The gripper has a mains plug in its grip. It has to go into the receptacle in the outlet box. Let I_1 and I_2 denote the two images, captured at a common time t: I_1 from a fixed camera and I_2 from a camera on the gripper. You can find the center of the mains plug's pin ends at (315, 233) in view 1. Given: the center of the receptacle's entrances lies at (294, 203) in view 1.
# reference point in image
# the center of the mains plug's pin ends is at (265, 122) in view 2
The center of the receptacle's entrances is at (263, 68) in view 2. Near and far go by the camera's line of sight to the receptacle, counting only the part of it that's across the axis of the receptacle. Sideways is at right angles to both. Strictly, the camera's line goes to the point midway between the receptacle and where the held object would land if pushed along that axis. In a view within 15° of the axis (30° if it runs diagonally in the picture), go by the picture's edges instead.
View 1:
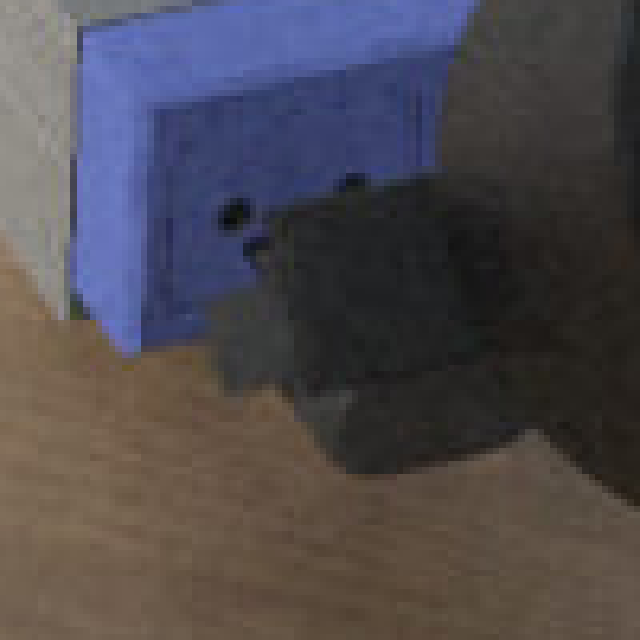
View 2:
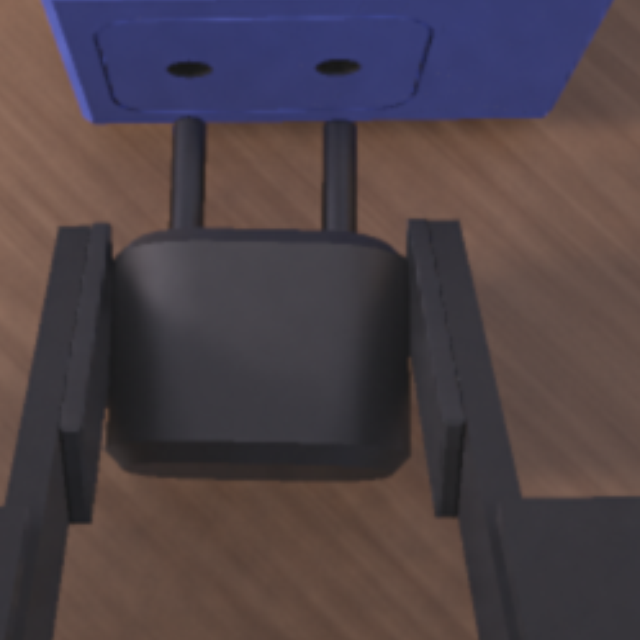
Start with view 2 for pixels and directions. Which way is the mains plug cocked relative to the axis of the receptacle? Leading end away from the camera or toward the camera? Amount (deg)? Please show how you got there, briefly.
Leading end at (265, 122)
30 mm back along its center line: (260, 355)
If it were straight, that would be at (268, 356)
The difference has a component of 0.2 px toward the camera
At about 1.43 px/mm, that's 0.2 / 1.43 = 0.1 mm
Its rear end leans asin(0.1 / 30) = 0° that way
Answer: 0°
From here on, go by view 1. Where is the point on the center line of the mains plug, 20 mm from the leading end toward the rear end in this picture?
(373, 309)
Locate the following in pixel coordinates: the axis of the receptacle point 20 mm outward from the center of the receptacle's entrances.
(356, 277)
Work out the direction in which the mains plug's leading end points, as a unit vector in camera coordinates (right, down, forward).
[-0.30, -0.51, 0.81]
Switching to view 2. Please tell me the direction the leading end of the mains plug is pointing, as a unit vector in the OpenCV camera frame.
[0.02, -0.96, 0.29]
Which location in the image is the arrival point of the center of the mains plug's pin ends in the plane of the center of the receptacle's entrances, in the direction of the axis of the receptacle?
(264, 71)
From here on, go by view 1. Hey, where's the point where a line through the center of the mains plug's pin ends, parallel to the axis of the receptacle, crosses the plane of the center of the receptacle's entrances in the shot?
(293, 208)
